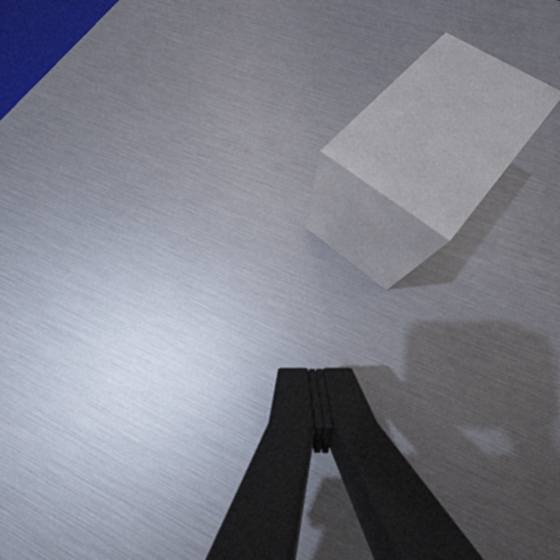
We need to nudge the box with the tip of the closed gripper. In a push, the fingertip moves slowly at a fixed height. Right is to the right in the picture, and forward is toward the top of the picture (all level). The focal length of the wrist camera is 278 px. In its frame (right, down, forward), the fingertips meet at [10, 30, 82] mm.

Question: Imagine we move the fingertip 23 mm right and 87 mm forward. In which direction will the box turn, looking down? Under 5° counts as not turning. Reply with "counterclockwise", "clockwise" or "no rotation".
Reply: clockwise
